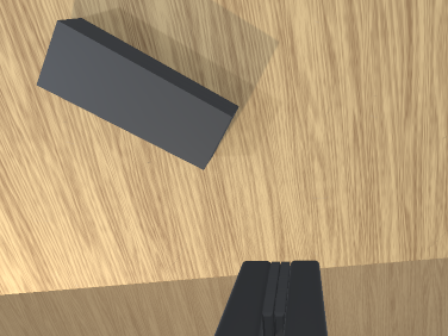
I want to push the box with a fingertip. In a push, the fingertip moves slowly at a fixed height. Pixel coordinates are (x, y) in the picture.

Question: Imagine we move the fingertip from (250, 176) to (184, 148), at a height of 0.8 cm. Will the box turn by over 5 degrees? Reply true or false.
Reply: true
